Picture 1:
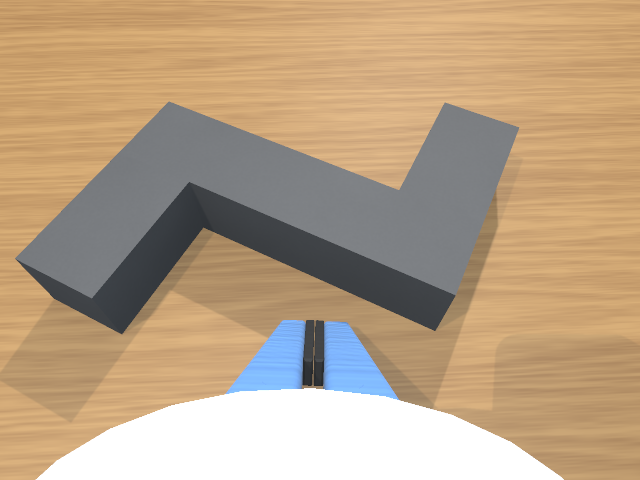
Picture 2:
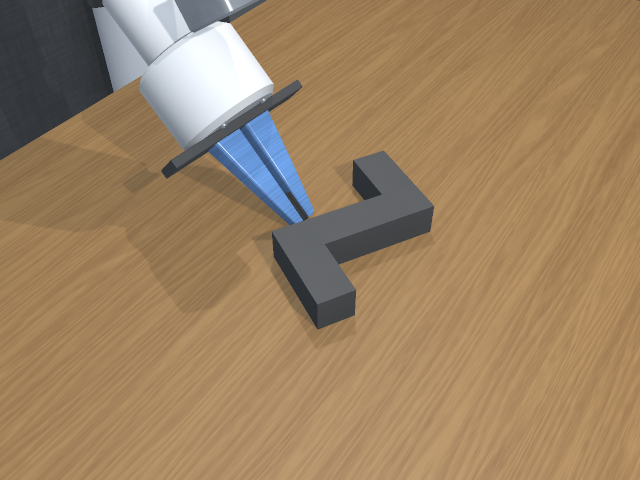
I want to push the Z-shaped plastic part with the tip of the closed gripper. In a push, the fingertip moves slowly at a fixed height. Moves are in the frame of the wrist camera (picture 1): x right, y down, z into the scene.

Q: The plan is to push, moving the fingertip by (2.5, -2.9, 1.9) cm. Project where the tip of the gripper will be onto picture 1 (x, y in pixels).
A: (400, 222)

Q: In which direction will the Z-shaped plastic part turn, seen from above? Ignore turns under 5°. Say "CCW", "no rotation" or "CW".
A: CCW

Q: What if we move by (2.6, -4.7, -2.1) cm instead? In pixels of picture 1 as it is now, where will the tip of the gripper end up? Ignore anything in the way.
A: (432, 133)
